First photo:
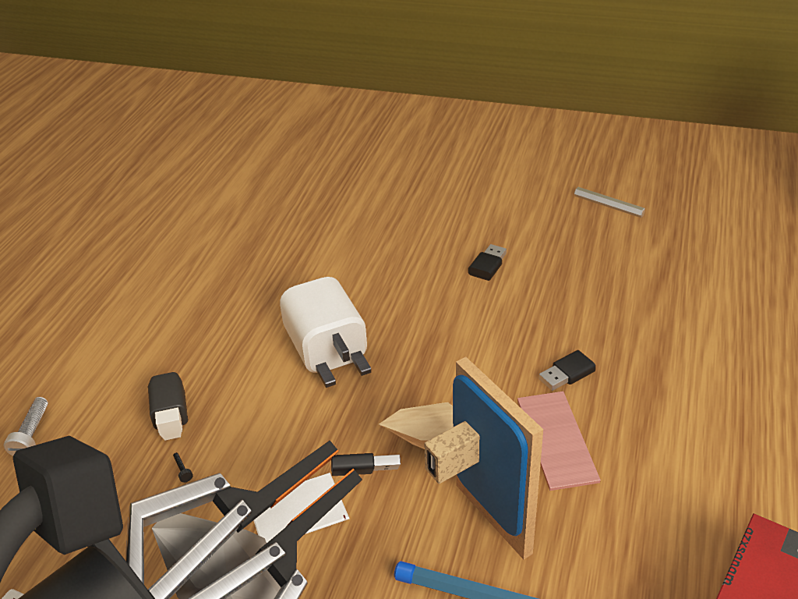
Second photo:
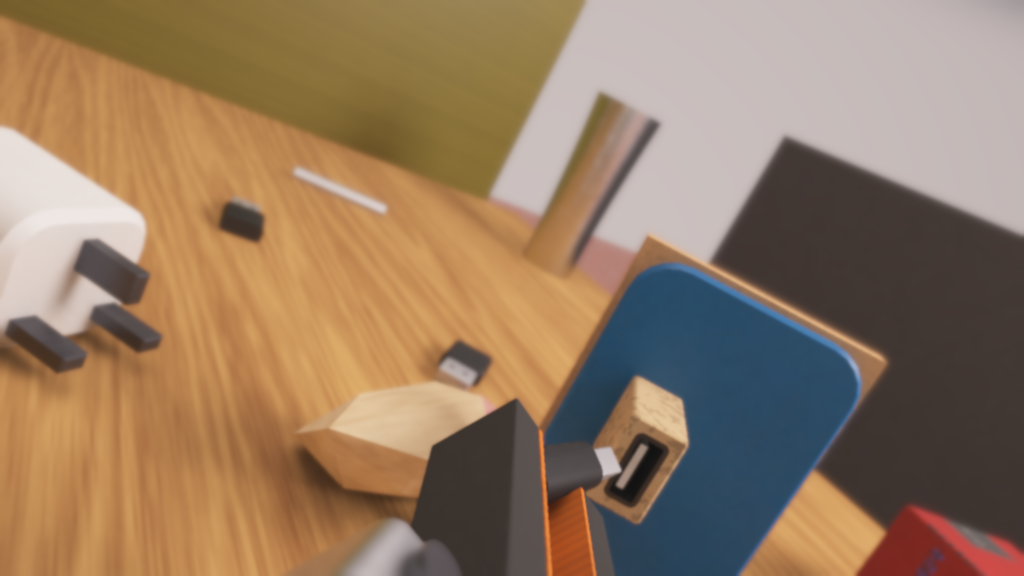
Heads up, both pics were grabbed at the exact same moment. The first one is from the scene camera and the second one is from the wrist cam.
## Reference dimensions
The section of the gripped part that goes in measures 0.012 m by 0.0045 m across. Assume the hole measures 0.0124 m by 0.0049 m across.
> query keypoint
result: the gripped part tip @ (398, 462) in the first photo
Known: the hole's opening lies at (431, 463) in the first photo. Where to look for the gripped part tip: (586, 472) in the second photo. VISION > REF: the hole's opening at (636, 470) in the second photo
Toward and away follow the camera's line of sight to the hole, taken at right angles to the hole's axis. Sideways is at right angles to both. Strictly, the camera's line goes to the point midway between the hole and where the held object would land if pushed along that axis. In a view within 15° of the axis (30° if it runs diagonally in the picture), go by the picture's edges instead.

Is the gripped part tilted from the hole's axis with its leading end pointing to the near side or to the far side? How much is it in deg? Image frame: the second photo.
far side, 17°

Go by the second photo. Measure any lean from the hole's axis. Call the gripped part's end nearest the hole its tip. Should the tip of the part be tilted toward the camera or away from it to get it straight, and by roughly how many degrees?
Toward the camera, 17°

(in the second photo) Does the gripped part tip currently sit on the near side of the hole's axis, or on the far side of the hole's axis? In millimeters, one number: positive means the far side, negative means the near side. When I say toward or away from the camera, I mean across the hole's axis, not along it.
-3.9

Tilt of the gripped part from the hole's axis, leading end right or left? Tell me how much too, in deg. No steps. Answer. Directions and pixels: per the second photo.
right, 22°

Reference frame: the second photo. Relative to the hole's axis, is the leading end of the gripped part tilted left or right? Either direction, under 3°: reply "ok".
right

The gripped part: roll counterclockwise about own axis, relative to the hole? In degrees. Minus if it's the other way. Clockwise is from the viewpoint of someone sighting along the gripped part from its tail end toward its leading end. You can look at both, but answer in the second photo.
-31

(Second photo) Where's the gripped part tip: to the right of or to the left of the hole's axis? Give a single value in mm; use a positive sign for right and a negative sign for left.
-8.5
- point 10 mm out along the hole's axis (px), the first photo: (413, 473)
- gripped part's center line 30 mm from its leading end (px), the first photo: (333, 465)
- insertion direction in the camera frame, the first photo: [0.83, -0.38, 0.40]
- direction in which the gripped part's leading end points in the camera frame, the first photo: [0.99, -0.03, 0.13]
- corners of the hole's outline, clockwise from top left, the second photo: (640, 436), (664, 450), (631, 503), (607, 490)
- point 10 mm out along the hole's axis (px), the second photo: (635, 495)
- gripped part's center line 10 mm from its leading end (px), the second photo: (560, 478)
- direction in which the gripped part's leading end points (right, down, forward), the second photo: [0.50, 0.12, 0.86]
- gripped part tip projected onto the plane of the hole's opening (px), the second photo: (591, 445)
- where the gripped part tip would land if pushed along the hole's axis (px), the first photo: (419, 450)

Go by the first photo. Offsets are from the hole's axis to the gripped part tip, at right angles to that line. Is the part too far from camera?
Yes

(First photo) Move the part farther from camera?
No
